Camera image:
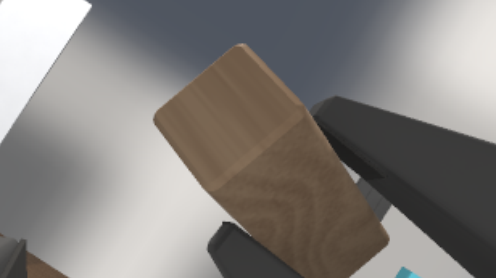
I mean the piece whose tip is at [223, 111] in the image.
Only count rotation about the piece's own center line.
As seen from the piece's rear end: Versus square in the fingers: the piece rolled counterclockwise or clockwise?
counterclockwise
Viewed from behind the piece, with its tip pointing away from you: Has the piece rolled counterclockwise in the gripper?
yes
